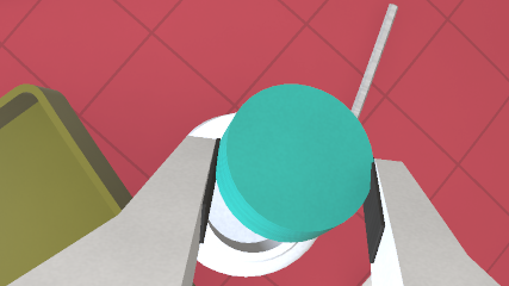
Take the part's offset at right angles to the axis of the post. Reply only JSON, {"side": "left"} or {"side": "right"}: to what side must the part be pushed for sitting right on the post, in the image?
{"side": "left"}

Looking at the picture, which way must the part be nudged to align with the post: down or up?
Down

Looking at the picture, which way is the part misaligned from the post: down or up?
Up

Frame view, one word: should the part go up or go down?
down

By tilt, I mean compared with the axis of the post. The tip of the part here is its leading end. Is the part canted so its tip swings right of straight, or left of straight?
Left

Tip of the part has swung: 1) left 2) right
1

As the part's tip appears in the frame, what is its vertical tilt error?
Tip tilted down

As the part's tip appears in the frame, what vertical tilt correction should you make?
Tip tilted up
